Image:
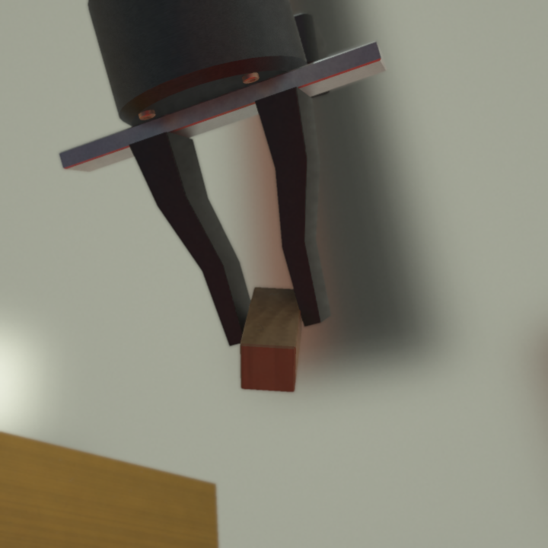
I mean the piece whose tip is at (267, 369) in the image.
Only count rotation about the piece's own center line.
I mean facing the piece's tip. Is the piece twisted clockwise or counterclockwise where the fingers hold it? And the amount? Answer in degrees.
Clockwise, 21 deg
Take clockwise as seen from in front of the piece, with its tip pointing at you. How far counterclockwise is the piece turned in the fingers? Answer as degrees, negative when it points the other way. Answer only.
-21
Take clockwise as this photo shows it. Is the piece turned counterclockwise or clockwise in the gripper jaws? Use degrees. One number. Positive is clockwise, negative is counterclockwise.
21
